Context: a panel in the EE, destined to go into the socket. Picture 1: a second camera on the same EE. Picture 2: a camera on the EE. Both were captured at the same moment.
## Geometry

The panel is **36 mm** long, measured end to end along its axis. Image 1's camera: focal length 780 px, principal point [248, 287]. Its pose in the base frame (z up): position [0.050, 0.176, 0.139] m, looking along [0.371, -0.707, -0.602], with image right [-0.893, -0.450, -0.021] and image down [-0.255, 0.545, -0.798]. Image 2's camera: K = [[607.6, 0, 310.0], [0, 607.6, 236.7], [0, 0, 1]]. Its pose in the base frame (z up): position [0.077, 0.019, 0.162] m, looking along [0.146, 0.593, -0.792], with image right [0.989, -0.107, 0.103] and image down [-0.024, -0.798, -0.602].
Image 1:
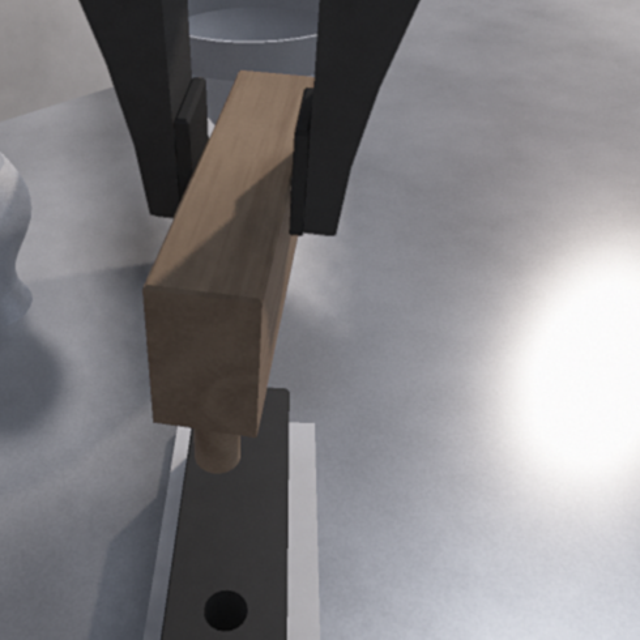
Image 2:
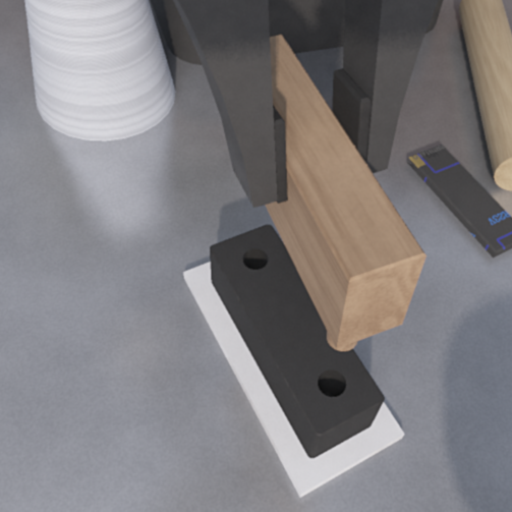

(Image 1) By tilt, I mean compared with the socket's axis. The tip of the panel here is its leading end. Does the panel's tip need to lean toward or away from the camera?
It needs to lean toward the camera.
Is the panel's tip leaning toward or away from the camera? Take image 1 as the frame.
It's leaning away from the camera.
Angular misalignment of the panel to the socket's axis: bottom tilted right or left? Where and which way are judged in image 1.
Left
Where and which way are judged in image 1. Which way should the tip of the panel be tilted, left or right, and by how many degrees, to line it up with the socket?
Right, 2.4 degrees
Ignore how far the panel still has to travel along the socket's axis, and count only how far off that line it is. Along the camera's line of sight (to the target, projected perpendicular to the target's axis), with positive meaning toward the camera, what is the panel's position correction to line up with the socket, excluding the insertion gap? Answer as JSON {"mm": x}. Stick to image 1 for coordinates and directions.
{"mm": 3.2}
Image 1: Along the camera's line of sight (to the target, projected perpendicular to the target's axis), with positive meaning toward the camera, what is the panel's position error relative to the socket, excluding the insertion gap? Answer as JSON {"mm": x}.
{"mm": -3.2}
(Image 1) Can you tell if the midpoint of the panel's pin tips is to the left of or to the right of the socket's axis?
Right
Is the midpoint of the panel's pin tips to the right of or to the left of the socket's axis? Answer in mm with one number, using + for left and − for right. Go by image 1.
-2.6
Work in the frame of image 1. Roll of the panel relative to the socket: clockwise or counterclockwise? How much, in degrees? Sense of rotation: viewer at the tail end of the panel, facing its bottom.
Clockwise, 6.7°
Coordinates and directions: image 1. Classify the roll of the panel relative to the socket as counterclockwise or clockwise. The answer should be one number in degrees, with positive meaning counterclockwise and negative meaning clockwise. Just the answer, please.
-6.7
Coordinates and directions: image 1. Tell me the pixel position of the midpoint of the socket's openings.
[234, 504]
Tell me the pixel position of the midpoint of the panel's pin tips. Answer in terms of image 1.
[243, 356]
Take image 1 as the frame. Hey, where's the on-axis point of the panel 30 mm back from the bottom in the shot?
[247, 197]
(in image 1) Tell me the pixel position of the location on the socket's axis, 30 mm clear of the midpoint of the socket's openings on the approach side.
[227, 386]
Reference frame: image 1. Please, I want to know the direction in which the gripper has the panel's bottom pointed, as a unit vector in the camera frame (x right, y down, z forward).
[-0.02, 0.78, 0.62]
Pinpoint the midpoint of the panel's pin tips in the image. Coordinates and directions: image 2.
[301, 257]
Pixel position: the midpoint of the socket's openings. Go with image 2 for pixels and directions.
[291, 317]
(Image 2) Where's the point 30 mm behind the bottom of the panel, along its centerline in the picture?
[308, 161]
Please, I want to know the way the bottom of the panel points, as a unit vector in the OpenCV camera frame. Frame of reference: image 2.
[-0.05, 0.60, 0.80]
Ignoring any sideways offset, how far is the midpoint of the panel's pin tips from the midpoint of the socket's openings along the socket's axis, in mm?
33.3 mm
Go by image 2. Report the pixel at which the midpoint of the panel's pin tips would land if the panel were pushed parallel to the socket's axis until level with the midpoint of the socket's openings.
[289, 331]
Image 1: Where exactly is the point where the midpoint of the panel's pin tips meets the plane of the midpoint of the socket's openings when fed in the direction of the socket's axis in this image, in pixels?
[247, 489]
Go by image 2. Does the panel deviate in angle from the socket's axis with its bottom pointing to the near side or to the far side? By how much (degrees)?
Far side, 0.5°
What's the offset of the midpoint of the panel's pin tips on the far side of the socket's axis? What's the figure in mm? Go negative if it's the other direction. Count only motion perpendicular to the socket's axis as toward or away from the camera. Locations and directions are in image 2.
-4.1
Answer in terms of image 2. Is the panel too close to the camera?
Yes.
